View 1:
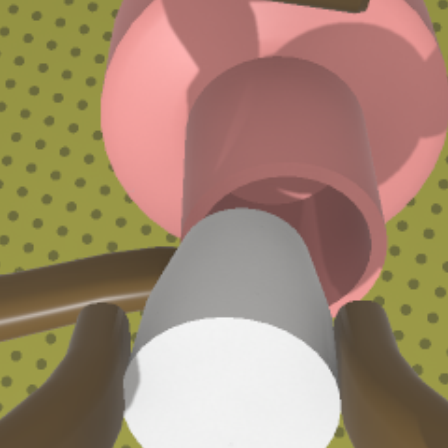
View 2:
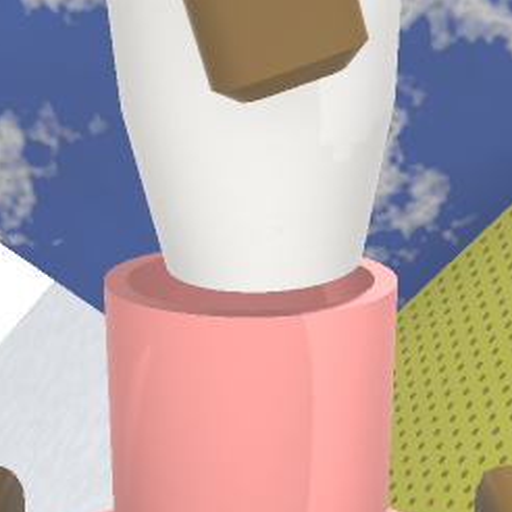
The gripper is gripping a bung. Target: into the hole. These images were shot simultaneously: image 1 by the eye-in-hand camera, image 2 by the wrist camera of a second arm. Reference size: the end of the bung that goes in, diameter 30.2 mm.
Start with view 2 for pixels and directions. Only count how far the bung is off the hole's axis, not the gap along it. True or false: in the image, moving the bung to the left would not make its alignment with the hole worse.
True
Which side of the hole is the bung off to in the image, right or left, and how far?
Right, 1.6 mm
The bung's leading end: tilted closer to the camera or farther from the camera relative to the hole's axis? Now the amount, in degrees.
5° farther
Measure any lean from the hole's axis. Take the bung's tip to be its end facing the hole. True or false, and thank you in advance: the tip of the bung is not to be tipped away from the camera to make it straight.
True
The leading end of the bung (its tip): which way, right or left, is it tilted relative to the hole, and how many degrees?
Right, 2°
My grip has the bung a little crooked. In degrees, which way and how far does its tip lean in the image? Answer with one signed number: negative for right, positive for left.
-2°
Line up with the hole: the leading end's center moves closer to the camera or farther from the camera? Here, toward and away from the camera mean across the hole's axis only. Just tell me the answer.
Farther
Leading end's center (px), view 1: (243, 265)
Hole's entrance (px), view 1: (283, 250)
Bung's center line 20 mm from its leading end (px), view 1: (236, 335)
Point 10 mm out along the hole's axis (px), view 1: (285, 285)
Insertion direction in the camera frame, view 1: [0.03, -0.62, 0.78]
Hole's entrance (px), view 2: (250, 276)
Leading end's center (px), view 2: (263, 259)
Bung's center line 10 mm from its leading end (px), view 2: (260, 174)
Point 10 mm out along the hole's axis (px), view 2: (250, 195)
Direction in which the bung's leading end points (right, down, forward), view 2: [0.04, 0.89, 0.45]
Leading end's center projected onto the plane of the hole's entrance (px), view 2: (263, 291)
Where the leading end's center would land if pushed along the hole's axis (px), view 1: (243, 252)
